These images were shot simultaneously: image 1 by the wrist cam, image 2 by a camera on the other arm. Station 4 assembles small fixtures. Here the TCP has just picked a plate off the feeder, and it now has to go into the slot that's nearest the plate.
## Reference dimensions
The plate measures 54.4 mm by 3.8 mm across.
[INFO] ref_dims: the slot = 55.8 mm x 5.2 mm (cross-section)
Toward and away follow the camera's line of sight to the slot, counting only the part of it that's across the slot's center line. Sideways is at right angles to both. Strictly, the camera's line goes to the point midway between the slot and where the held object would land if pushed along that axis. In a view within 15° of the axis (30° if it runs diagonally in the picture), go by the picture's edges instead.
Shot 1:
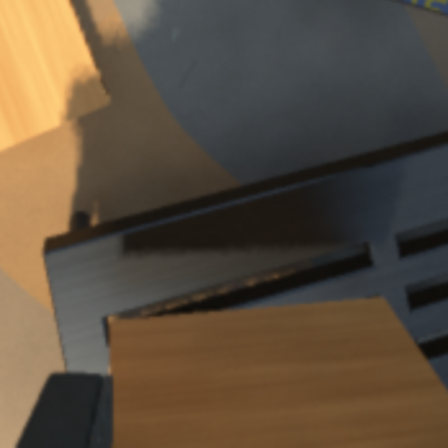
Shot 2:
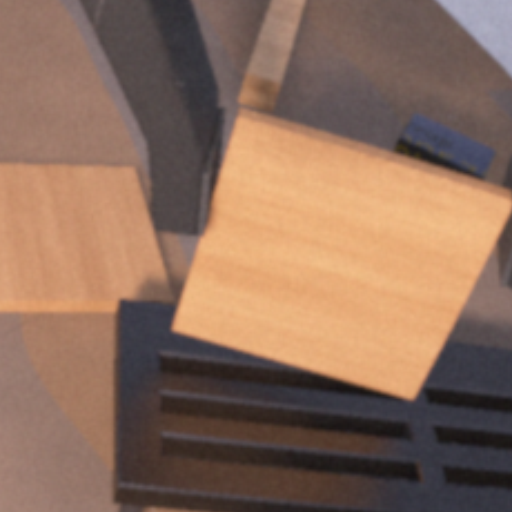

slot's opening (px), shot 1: (243, 292)
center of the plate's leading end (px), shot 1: (250, 318)
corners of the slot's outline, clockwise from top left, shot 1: (104, 319), (369, 243), (374, 267), (109, 344)
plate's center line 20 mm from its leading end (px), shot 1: (272, 382)
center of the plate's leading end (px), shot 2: (295, 359)
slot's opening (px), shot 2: (285, 376)
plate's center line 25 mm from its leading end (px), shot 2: (332, 272)
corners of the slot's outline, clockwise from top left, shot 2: (160, 352), (400, 382), (404, 399), (161, 370)
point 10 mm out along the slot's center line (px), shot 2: (298, 345)
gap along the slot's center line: 6.8 mm
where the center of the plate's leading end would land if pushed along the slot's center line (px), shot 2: (286, 380)
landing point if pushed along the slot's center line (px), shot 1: (244, 298)
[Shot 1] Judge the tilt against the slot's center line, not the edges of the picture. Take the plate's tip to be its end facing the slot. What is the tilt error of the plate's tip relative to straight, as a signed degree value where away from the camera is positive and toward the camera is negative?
+2°
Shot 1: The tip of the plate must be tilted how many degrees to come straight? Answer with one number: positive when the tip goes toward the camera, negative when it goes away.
+2°
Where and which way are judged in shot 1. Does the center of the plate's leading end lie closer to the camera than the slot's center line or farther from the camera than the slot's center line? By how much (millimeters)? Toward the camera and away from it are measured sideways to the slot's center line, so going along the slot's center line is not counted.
1.2 mm farther
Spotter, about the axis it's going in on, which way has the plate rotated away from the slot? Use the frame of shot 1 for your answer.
Clockwise
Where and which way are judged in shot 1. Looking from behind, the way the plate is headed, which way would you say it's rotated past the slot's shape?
Clockwise.
